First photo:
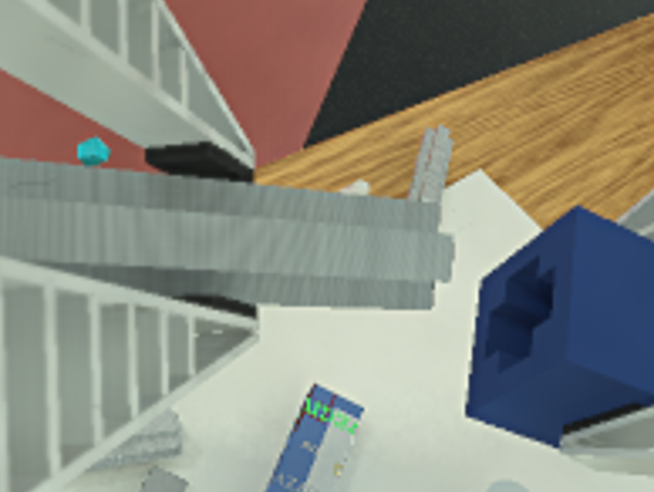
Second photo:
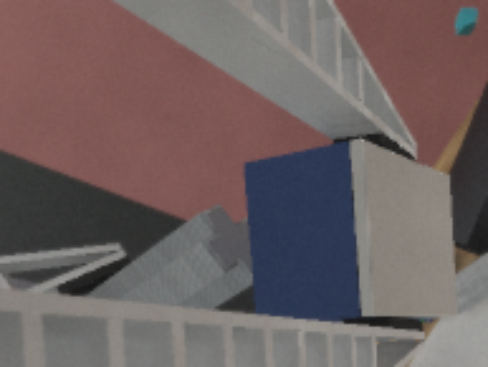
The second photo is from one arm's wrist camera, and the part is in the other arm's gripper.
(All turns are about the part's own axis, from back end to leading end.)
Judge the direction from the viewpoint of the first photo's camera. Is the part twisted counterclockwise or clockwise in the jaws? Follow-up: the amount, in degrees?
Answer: 11° clockwise

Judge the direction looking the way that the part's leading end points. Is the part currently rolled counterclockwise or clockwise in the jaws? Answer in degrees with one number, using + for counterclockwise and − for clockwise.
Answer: -11

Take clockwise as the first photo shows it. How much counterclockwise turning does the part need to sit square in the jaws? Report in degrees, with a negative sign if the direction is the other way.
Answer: 11

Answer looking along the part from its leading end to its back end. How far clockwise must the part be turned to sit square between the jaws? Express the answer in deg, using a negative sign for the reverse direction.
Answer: 11
